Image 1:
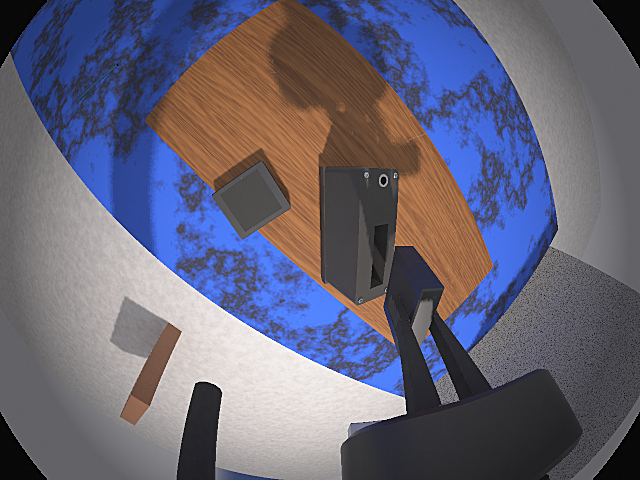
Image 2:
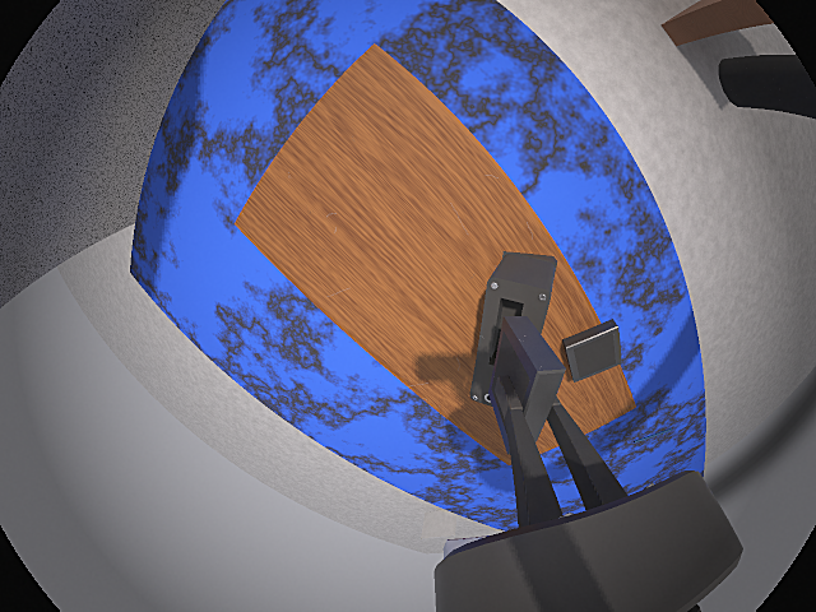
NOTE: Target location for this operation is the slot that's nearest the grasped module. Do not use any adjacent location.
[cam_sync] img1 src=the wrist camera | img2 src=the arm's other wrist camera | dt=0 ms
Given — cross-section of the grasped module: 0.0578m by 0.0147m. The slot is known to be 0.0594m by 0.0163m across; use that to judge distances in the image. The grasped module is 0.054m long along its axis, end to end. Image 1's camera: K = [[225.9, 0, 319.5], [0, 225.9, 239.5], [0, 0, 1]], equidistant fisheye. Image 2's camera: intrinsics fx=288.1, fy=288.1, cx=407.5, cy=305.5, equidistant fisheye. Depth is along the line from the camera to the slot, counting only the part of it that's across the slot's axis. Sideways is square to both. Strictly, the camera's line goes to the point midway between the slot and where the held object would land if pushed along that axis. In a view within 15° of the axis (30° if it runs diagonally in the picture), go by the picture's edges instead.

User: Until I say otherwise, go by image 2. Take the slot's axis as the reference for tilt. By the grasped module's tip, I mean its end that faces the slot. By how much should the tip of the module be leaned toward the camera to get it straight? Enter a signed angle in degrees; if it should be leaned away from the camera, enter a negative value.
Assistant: 11°

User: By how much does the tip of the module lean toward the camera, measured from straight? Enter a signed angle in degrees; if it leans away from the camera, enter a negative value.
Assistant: -11°

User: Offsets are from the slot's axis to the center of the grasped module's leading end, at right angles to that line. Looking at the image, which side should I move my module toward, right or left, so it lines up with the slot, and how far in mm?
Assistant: Left, 5.9 mm

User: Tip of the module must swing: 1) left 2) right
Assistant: 2

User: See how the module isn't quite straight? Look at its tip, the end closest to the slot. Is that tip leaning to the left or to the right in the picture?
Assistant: Left

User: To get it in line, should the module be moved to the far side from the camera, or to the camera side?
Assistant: To the far side from the camera, 7.0 mm.

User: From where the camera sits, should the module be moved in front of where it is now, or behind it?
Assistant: behind
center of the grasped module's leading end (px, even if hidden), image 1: (397, 278)
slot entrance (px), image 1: (379, 257)
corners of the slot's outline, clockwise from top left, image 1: (374, 226), (388, 223), (382, 284), (370, 289)
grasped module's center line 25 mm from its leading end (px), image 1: (407, 298)
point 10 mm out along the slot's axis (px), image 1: (387, 261)
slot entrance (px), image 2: (505, 336)
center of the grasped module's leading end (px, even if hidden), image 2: (506, 356)
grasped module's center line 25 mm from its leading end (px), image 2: (518, 382)
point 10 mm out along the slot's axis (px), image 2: (501, 344)
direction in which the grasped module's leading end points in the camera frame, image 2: [0.00, -0.42, 0.91]
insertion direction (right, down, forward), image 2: [0.49, -0.46, 0.74]
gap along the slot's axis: 2.92 cm
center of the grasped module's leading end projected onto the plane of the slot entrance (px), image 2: (515, 331)
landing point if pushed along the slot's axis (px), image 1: (373, 265)

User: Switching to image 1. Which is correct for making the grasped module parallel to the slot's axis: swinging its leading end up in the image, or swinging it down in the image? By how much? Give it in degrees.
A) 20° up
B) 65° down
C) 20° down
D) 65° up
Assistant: C

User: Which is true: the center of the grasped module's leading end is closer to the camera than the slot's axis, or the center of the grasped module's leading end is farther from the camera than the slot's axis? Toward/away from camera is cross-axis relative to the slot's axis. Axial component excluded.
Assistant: closer
